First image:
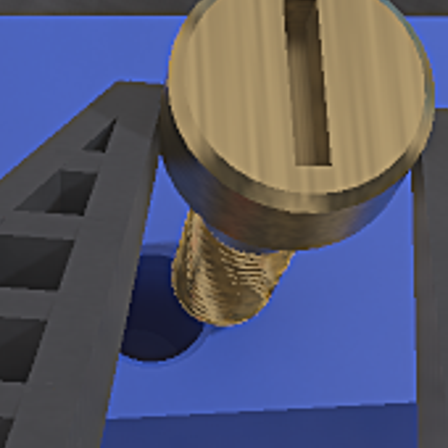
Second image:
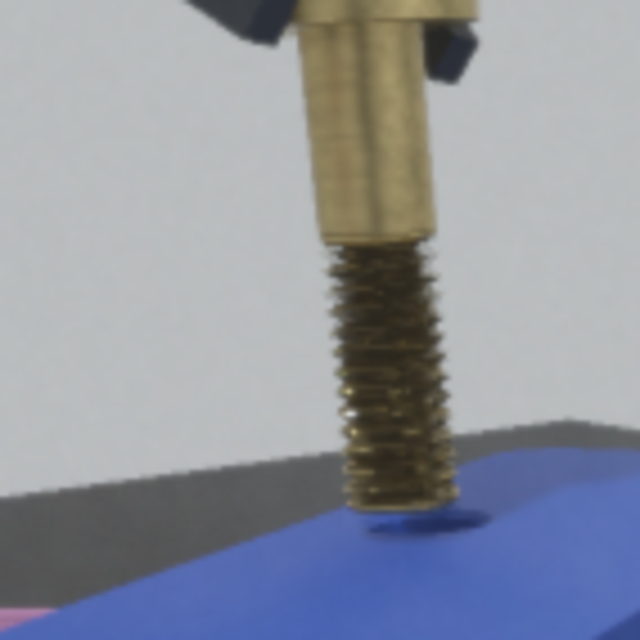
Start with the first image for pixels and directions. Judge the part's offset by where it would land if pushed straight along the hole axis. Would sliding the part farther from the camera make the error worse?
Yes
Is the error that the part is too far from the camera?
Yes
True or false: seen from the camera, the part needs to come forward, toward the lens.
True
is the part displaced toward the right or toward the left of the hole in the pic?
toward the right
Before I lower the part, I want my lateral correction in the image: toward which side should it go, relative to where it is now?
The left.
